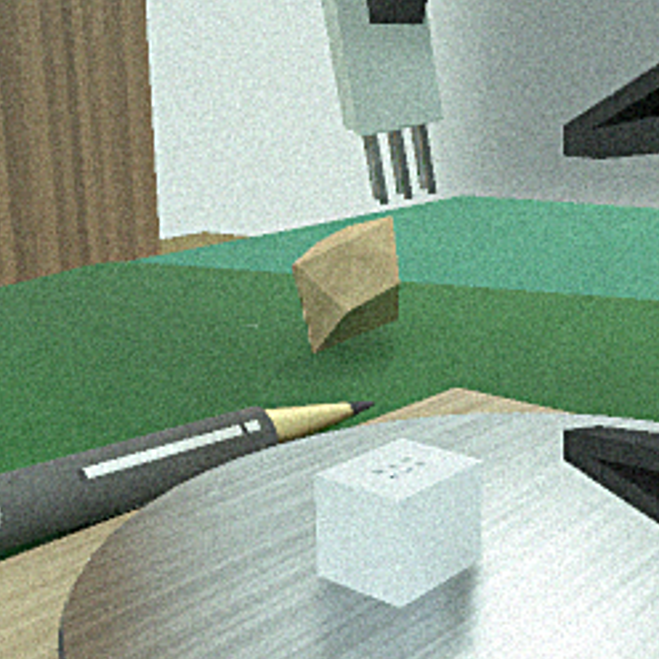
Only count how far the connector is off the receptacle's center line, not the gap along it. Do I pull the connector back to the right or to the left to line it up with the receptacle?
left
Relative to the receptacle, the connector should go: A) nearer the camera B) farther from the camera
B
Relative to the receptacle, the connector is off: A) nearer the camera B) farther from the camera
A
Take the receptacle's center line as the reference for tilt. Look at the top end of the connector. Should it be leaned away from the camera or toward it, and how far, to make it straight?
Away from the camera, 6.9 degrees
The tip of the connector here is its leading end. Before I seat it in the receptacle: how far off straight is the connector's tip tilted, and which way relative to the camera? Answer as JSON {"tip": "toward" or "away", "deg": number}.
{"tip": "away", "deg": 6.9}
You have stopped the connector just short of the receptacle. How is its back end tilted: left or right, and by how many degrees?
Left, 8.4°
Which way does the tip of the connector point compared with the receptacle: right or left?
Right
